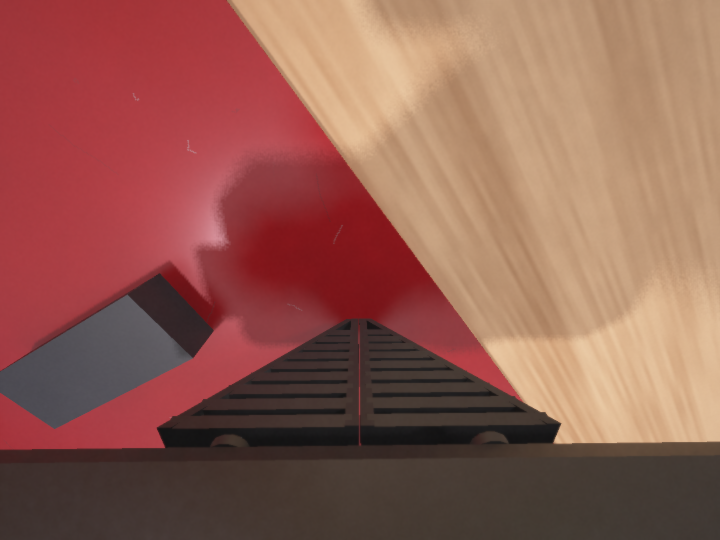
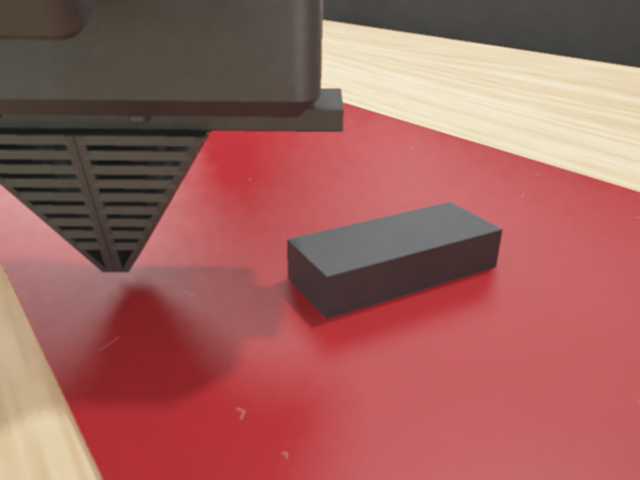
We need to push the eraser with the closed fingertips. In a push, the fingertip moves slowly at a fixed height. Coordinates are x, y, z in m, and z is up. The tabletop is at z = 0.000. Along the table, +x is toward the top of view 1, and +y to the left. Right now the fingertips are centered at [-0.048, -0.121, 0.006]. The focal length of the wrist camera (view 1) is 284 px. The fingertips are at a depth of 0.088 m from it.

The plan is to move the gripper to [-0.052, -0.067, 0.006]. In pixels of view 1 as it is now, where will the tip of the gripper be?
[187, 348]

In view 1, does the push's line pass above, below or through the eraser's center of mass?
Through it

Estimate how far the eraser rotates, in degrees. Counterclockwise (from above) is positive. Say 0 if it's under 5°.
0
